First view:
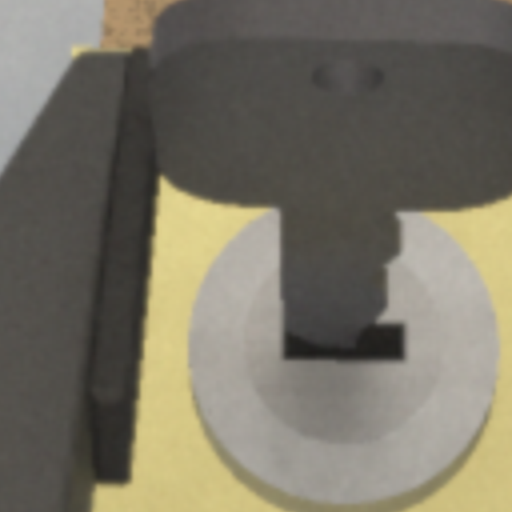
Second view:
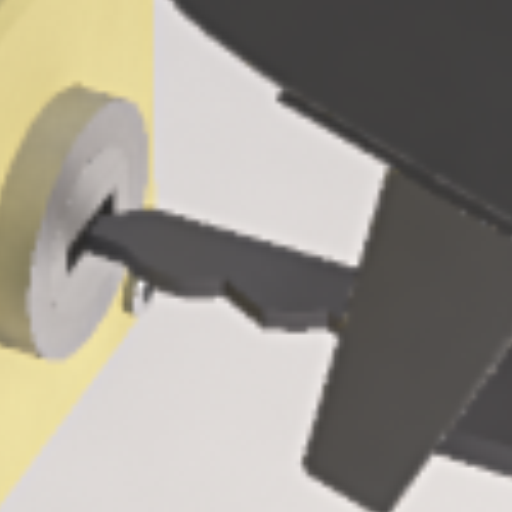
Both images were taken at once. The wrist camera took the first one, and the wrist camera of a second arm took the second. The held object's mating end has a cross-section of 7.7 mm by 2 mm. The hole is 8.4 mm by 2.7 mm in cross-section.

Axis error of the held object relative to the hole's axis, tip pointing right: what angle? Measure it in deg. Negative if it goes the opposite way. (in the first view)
0
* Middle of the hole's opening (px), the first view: (343, 341)
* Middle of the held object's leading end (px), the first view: (338, 332)
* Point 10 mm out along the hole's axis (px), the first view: (345, 284)
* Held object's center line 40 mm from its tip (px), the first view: (347, 61)
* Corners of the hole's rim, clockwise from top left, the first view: (282, 319), (405, 322), (405, 362), (281, 360)
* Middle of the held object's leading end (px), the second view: (94, 234)
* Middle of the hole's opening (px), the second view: (90, 231)
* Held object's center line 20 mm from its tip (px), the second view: (329, 304)
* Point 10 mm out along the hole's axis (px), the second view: (206, 265)
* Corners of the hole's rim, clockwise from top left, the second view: (113, 186), (114, 214), (66, 276), (65, 248)
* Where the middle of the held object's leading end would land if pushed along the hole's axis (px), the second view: (92, 234)
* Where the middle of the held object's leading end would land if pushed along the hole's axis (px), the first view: (338, 333)
